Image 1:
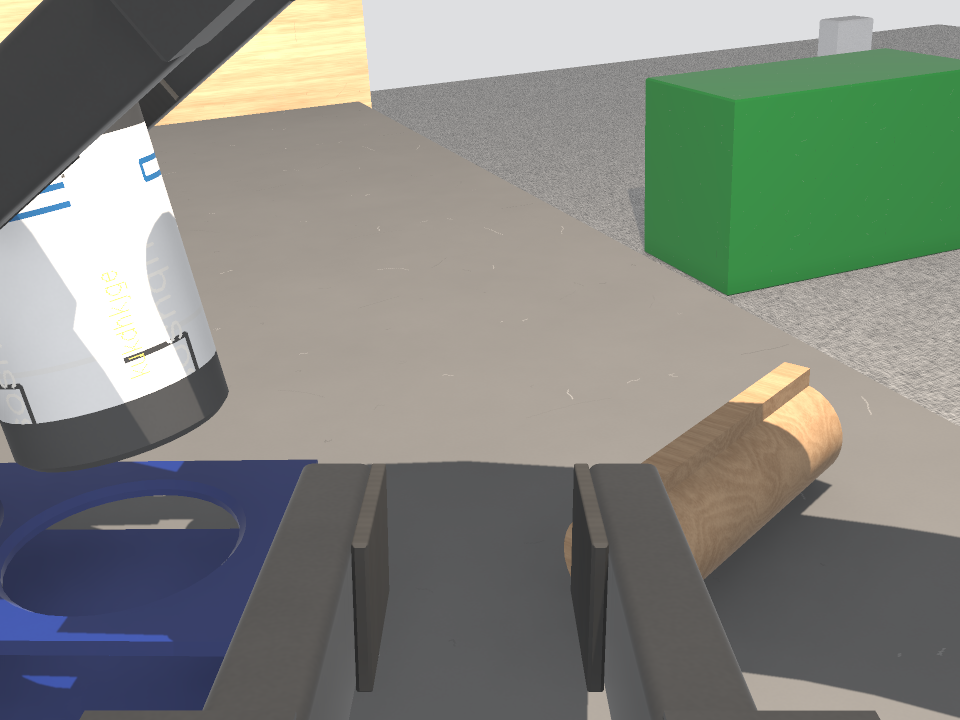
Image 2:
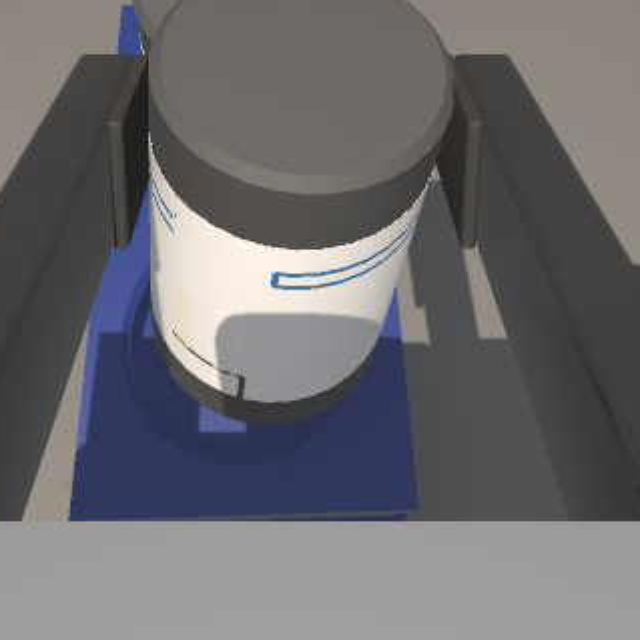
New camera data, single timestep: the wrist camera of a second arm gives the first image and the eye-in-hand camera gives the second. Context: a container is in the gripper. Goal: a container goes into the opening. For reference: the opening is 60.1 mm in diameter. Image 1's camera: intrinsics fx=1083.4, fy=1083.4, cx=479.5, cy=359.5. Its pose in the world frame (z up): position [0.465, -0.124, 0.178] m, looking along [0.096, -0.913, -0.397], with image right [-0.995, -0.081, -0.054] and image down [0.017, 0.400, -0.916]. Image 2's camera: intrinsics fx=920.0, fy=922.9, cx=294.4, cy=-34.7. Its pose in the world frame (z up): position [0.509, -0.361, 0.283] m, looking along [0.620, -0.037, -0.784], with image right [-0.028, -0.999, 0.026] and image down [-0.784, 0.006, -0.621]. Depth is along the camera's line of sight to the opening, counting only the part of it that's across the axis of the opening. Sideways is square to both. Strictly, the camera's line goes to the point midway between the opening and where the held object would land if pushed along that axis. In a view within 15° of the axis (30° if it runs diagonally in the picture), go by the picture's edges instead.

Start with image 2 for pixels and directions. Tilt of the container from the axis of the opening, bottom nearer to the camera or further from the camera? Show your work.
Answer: If it were straight, the container would be seen about 18° from end-on
It's seen about 28° from end-on
Its rear end leans 28 - 18 = 10° further from the camera, so its bottom points nearer to the camera
So: nearer
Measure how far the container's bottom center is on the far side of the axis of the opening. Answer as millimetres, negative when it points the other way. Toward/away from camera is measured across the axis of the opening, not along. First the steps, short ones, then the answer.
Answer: Image 2: bottom at [265, 310], opening at [241, 331]
Image 1: bottom at [126, 427], opening at [121, 540]
Let g be the gap along the axis, d the offset away from image 2's camera, and s the offset to the right in image 2
s ≈ 6.3 mm
In image 2 it looks 4.0 mm out along the axis: 0.29 g + 0.96 d - 0.04 s = 4.0
In image 1 it looks 27.7 mm out along the axis: 0.87 g + 0.22 d + 0.45 s = 27.7
Solving: g = 29.7 mm, d = -4.6 mm
So: -4.6
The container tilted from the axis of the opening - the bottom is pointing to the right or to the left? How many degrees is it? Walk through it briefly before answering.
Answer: Bottom at [265, 310]
50 mm back along its center line: [284, 189]
If it were straight, that would be at [266, 227]
The difference has a component of 20.2 px to the right
At about 4.97 px/mm, that's 20.2 / 4.97 = 4.1 mm
Its rear end leans asin(4.1 / 50) = 5° that way, so its bottom points to the left
So: left, 5°
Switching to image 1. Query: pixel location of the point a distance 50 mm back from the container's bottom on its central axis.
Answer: [60, 239]
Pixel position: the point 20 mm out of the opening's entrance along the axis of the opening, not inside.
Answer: [107, 473]
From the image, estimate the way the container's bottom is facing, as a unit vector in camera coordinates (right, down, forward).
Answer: [0.22, 0.93, 0.30]
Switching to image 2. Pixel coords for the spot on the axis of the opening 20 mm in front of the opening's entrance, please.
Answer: [239, 306]
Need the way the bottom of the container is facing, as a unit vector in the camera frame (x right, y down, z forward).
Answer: [-0.10, 0.74, 0.66]
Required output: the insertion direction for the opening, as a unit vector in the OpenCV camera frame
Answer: [-0.03, 0.62, 0.78]
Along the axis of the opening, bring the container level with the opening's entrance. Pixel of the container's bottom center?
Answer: [265, 347]
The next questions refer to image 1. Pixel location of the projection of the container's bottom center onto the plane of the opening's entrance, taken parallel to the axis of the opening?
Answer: [146, 527]
